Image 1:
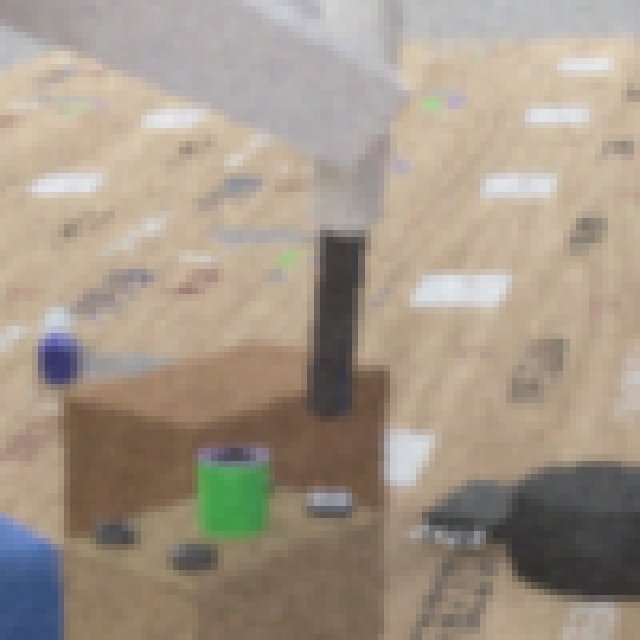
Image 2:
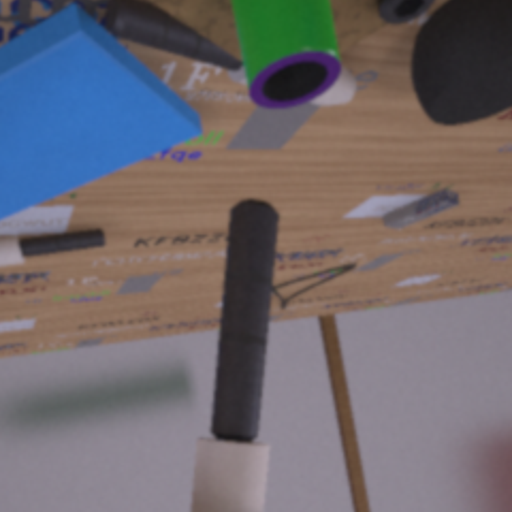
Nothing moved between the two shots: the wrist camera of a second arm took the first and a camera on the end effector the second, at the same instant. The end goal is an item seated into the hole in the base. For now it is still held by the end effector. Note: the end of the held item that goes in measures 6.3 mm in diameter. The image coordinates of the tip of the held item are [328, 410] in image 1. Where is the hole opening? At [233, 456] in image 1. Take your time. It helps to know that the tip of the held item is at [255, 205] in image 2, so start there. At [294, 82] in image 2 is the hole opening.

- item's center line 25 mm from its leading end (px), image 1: [342, 249]
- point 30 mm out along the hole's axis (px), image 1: [232, 246]
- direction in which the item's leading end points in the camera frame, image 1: [0.04, 0.79, 0.61]
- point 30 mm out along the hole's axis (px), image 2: [346, 368]
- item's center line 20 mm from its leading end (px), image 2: [240, 364]
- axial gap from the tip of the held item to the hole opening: 7 mm
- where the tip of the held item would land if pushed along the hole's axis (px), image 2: [244, 146]
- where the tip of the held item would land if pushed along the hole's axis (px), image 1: [327, 460]

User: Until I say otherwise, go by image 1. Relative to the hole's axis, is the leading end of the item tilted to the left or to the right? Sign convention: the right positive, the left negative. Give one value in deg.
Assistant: -3

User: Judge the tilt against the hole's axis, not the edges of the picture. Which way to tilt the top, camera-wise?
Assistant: Away from the camera.

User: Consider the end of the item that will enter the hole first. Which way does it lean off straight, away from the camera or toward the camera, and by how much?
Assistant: Away from the camera, 17°

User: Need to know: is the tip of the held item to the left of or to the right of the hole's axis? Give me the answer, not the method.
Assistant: right

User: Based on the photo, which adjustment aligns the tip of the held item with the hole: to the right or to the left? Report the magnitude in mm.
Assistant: 13 mm left

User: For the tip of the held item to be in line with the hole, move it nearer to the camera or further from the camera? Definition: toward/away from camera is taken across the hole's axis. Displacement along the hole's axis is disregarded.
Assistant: further
